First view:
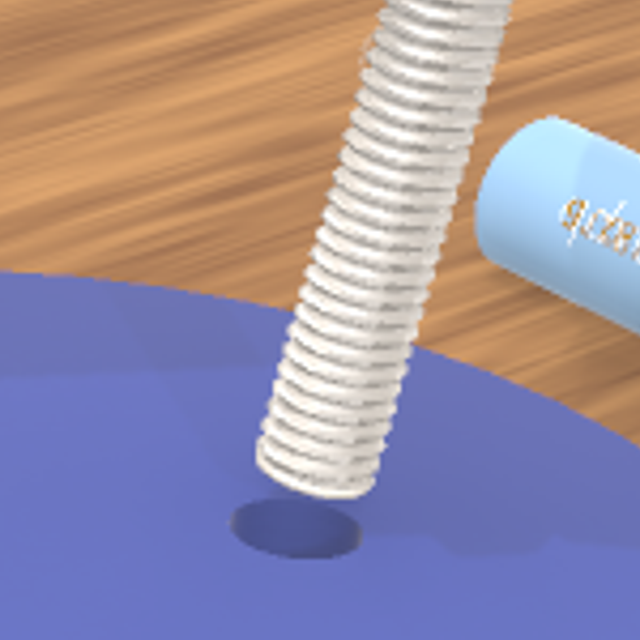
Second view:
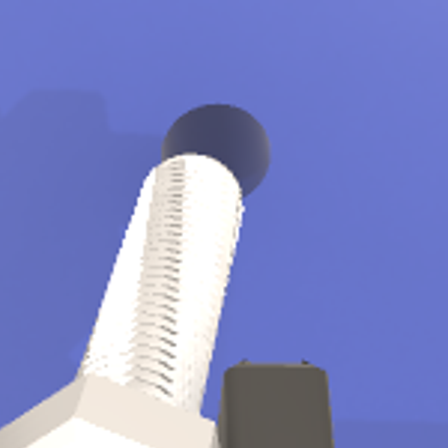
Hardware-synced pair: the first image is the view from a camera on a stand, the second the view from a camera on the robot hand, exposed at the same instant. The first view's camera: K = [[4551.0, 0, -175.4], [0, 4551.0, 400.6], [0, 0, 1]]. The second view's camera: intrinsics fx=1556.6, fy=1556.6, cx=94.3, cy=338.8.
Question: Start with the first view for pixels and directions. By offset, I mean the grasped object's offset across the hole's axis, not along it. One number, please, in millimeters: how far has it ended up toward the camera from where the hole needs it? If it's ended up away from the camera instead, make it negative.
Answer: -3 mm
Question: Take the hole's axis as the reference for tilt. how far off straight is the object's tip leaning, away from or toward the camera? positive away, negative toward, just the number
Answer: -2.4°
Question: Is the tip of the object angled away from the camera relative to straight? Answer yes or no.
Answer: no
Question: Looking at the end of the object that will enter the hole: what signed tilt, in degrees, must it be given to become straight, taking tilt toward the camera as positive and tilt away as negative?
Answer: -2.4°
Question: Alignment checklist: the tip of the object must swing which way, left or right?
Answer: right
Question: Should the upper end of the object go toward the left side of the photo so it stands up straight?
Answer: Yes
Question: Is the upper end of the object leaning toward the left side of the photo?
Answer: No
